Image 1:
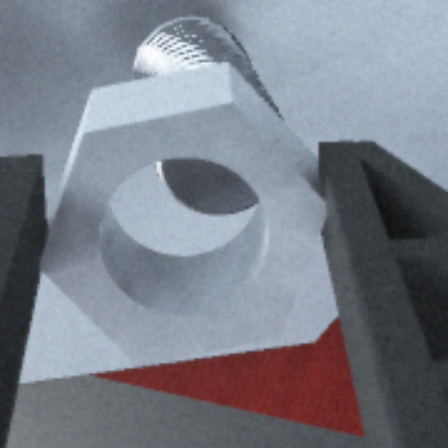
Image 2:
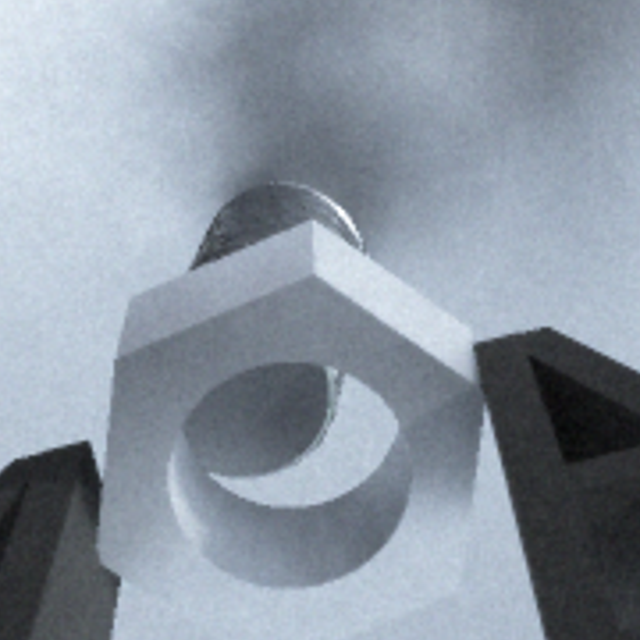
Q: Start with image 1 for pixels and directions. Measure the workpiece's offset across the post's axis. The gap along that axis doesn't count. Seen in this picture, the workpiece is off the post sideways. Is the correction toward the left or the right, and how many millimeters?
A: Toward the right, 4 mm
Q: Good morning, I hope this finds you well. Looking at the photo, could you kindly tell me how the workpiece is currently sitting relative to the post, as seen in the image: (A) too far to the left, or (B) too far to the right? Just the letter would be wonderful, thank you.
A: A
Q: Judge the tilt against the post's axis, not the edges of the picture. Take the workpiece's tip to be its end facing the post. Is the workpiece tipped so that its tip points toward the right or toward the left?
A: Its tip points toward the right.
